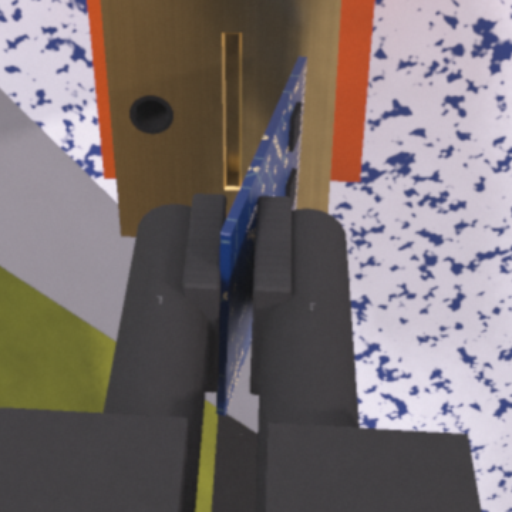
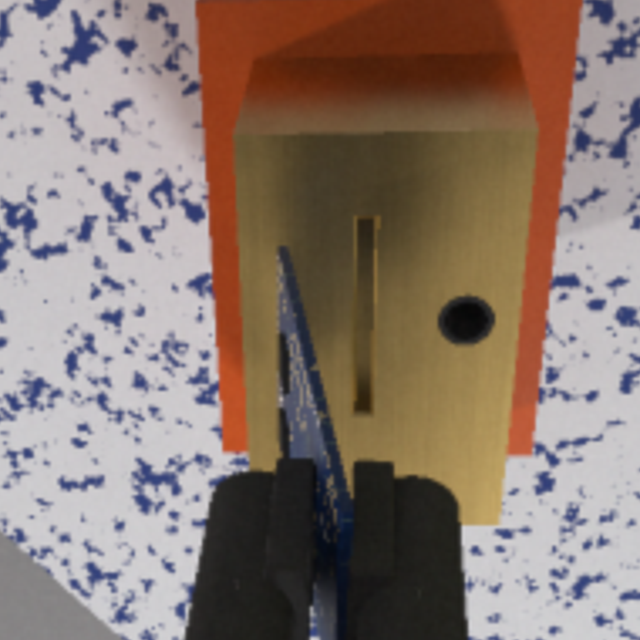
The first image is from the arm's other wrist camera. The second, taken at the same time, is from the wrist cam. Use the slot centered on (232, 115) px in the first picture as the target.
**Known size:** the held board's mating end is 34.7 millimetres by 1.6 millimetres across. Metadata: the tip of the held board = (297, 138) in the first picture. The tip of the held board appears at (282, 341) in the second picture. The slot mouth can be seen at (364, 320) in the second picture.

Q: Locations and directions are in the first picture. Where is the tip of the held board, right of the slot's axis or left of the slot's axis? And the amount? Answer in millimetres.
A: 13.2 mm right
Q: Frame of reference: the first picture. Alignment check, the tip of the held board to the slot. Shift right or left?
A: left
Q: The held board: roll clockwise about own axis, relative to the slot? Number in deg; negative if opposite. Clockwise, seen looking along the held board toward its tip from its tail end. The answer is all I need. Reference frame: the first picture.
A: +1
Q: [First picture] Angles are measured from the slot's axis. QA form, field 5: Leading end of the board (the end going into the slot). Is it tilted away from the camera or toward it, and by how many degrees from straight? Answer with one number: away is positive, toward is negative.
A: 4°
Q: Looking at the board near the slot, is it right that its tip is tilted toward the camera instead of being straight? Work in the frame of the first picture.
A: No
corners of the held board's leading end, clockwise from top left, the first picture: (299, 55), (307, 56), (296, 213), (288, 212)
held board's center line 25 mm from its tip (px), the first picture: (273, 201)
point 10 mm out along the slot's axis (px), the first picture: (230, 141)
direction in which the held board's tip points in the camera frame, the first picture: [0.30, -0.54, 0.78]
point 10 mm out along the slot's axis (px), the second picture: (363, 350)
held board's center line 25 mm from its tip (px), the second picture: (302, 432)
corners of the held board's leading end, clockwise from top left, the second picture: (277, 246), (287, 245), (286, 426), (277, 427)
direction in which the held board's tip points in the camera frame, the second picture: [-0.07, -0.66, 0.75]
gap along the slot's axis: 8.0 mm
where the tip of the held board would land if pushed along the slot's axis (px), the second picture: (285, 318)
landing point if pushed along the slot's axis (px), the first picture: (297, 117)
